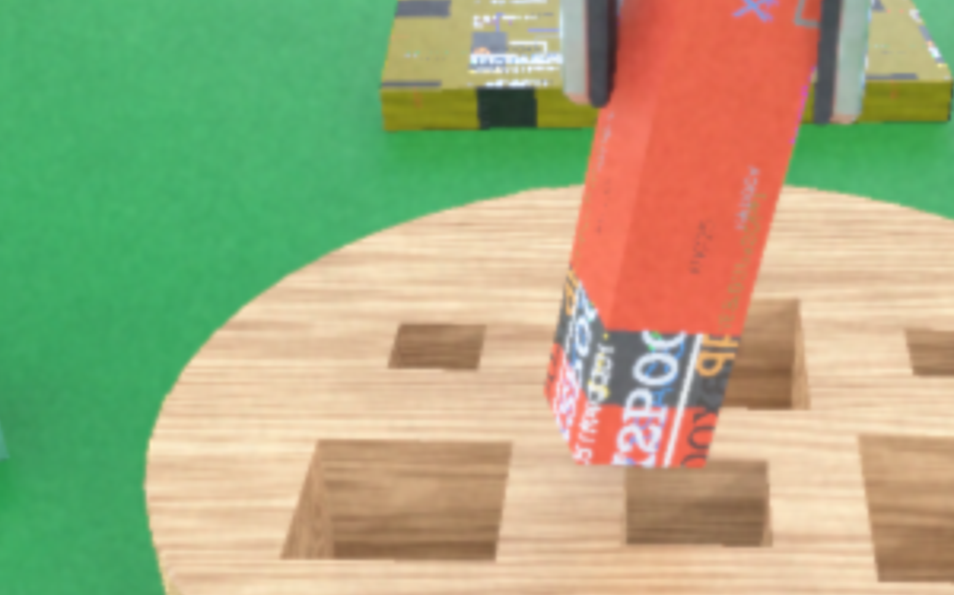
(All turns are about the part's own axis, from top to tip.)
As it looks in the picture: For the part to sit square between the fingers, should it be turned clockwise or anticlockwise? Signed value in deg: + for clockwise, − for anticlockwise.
+27
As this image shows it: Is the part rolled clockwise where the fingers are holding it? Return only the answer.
No
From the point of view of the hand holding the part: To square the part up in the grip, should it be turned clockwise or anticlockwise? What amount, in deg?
Clockwise, 27 degrees
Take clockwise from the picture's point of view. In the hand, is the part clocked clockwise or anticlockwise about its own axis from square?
Anticlockwise
